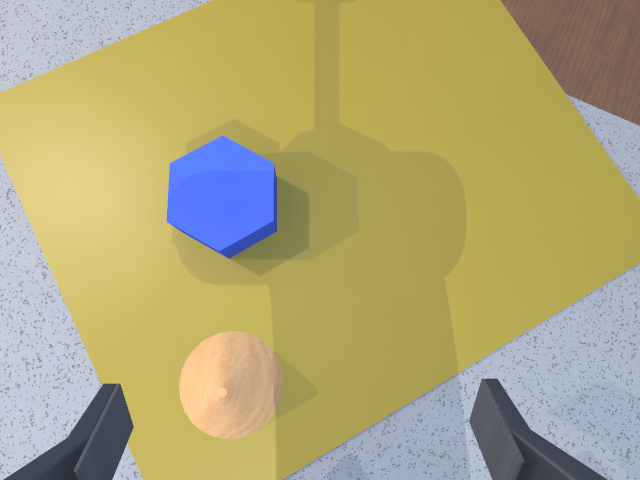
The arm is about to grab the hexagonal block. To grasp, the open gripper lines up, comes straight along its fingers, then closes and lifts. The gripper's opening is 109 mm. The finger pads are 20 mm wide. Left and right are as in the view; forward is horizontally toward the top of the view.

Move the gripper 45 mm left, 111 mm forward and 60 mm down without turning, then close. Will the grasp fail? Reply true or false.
true

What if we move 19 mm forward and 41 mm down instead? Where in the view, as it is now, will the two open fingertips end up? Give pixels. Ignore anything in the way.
[173, 336] and [432, 334]
